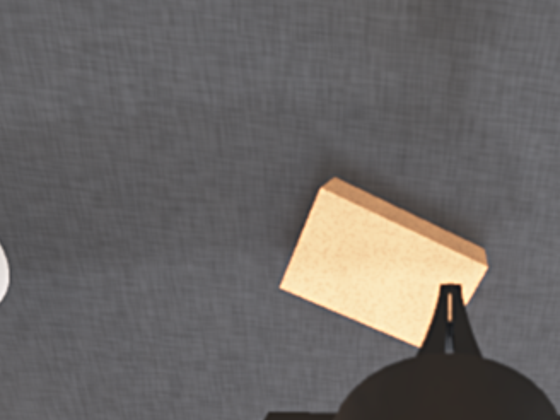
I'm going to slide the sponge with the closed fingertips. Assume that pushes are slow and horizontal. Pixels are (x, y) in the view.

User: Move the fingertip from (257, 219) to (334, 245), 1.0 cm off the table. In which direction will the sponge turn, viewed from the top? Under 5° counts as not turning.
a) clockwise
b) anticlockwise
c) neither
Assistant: c

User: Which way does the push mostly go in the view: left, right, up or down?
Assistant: right
